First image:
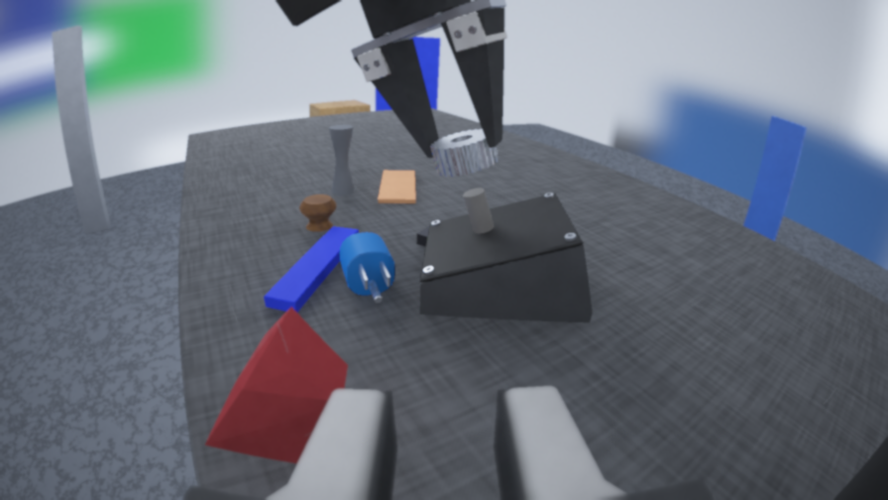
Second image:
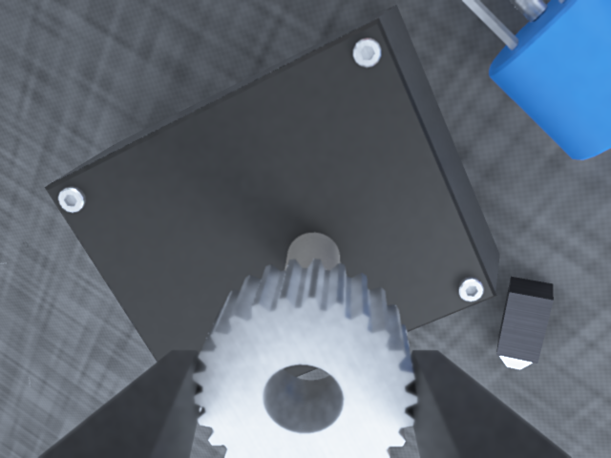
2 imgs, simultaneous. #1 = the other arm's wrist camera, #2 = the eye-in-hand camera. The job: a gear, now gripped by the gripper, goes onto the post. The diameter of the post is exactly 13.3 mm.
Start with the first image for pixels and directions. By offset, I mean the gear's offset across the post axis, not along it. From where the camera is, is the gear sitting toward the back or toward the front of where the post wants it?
back
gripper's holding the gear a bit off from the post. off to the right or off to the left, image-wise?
to the right
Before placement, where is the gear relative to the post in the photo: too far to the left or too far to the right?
It's too far to the right.
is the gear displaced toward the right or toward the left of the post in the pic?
toward the right
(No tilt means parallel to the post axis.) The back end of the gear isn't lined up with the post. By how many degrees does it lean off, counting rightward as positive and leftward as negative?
+2.1°
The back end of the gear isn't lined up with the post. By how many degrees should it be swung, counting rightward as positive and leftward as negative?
-2.1°
